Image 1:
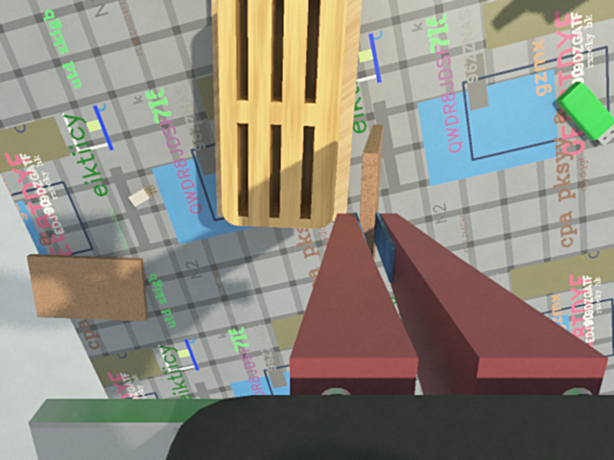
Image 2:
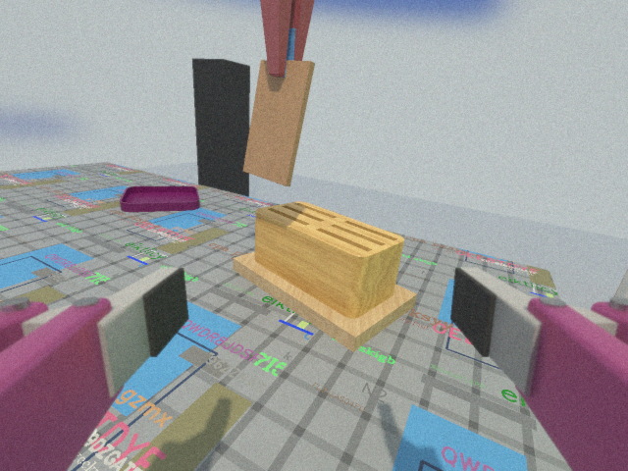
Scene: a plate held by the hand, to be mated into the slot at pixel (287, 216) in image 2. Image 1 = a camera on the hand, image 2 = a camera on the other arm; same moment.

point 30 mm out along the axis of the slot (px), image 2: (289, 186)
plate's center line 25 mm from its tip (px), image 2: (270, 148)
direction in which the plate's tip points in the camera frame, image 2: [-0.22, 0.94, 0.26]
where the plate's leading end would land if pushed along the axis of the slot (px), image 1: (365, 162)

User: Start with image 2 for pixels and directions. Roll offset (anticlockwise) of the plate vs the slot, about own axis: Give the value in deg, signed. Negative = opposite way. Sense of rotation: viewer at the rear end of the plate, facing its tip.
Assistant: 2.3

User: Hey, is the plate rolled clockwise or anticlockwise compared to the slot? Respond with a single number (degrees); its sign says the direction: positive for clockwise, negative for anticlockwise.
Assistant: -2.3
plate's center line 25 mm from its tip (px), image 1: (373, 190)
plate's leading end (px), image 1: (375, 179)
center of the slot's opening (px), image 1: (307, 174)
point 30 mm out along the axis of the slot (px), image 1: (307, 186)
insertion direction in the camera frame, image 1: [0.00, -0.34, 0.94]

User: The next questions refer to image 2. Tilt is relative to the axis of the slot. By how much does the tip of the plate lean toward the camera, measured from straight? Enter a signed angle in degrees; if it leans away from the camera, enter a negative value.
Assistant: 5.3°

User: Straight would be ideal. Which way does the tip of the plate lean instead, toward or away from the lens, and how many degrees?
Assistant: Toward the lens, 5.3°
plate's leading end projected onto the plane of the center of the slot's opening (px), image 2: (264, 225)
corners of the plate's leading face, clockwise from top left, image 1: (373, 124), (382, 124), (377, 230), (368, 230)
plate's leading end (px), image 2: (265, 178)

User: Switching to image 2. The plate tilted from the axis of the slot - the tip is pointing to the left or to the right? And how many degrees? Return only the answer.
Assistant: 8.4° left

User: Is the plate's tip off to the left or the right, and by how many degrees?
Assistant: The left, 8.4°

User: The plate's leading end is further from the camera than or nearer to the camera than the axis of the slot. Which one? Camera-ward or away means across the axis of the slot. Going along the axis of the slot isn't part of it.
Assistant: nearer

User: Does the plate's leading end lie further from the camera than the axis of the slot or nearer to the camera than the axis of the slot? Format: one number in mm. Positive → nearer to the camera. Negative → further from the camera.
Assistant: 28.7

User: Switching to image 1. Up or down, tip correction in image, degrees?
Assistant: Up 1.7°

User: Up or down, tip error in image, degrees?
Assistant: Down 1.7°
